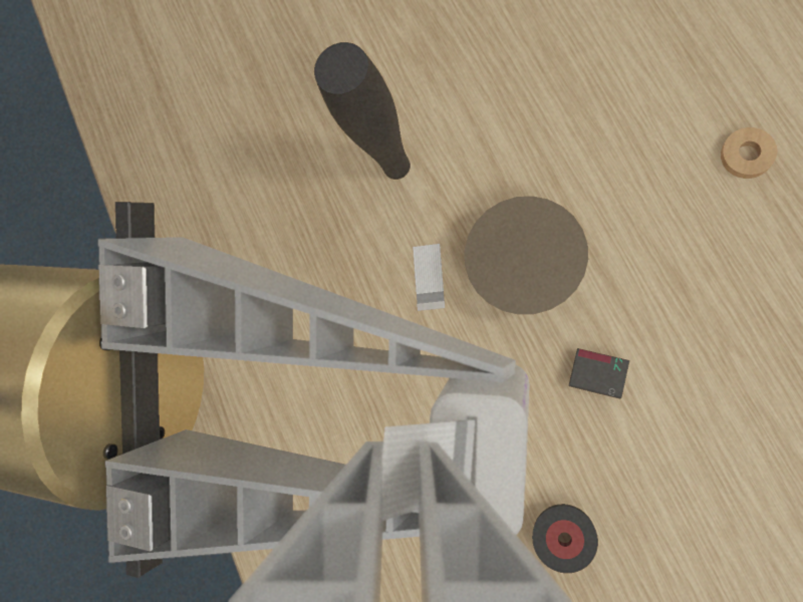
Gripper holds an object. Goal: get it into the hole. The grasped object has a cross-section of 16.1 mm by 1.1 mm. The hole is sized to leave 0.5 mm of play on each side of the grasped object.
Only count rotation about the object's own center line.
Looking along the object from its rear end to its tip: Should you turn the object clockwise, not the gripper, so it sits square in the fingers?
No
